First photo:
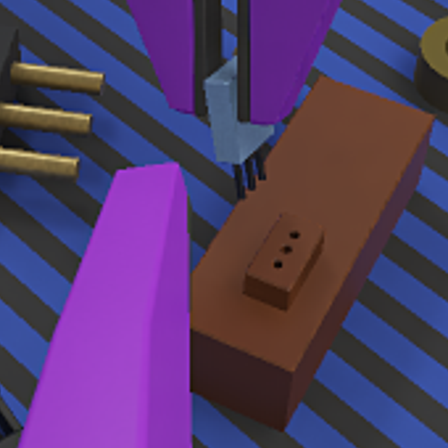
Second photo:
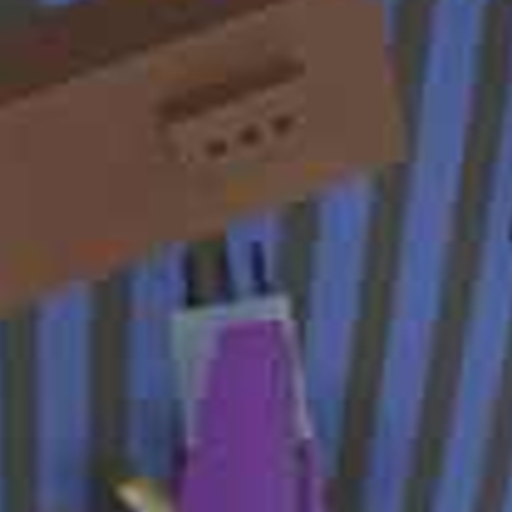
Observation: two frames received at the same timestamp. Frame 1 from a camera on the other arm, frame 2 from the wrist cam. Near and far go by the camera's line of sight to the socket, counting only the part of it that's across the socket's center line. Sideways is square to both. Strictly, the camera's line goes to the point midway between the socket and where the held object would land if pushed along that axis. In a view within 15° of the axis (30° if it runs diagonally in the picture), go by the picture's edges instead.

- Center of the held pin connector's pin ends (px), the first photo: [252, 188]
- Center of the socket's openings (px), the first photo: [286, 248]
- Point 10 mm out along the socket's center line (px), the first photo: [291, 208]
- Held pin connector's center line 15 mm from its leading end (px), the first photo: [239, 106]
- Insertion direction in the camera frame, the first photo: [0.00, 0.61, 0.79]
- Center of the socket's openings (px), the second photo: [250, 137]
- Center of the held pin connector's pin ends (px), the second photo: [221, 252]
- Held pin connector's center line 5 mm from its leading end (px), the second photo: [227, 293]
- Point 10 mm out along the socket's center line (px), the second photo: [281, 185]
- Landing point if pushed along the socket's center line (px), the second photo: [212, 235]
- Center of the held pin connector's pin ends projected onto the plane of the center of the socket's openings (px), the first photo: [250, 201]
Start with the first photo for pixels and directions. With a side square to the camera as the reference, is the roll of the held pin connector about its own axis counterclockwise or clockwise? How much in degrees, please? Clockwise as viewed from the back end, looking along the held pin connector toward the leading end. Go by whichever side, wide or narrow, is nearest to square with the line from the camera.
33° clockwise
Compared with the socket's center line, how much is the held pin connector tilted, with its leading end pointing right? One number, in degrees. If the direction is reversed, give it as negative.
13
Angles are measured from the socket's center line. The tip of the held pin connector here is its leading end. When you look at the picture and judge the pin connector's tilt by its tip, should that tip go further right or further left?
The tip should go further left.
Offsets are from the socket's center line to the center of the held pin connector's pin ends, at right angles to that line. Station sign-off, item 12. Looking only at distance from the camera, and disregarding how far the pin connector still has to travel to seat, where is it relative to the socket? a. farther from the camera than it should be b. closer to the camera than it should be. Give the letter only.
a
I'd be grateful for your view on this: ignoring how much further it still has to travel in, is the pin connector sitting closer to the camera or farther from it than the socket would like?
farther
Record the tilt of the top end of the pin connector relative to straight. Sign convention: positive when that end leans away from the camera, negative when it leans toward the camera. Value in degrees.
20°
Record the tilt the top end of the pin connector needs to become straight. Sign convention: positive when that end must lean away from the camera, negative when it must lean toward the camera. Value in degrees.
-20°
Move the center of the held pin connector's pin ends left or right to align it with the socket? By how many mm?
6.7 mm right
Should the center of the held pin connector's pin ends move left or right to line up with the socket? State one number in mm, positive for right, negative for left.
6.7
